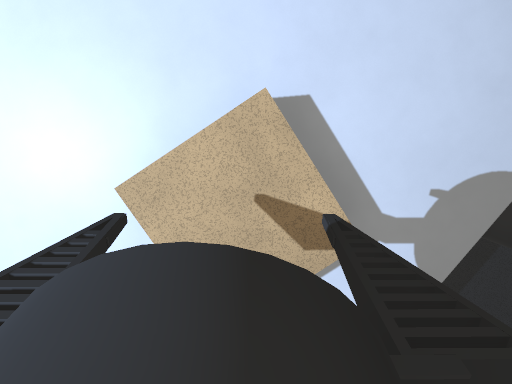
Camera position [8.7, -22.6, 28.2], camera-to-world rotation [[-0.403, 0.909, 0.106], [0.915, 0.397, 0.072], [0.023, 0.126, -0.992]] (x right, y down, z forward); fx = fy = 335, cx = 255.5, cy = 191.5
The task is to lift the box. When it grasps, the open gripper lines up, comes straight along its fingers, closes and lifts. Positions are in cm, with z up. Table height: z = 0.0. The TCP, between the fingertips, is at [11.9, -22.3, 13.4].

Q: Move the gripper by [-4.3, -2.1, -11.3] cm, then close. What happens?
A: A finger hits the box on the way in.
